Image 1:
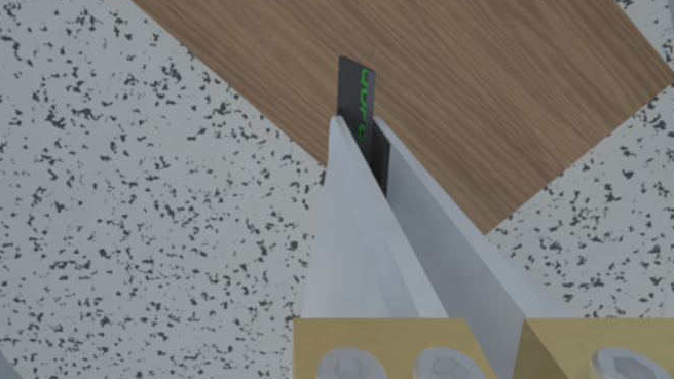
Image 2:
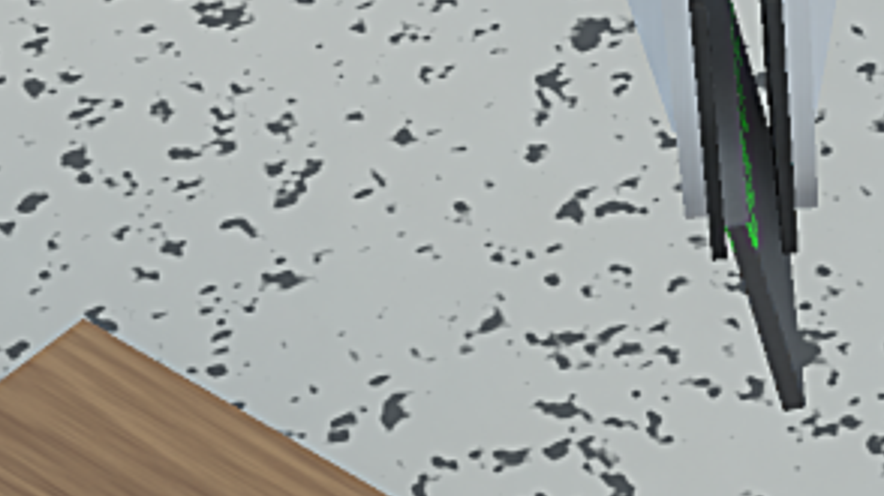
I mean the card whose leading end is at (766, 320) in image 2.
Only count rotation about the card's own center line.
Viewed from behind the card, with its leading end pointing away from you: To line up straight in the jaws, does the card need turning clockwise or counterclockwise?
Counterclockwise
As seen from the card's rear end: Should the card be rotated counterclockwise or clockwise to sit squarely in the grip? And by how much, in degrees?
Counterclockwise, 9°
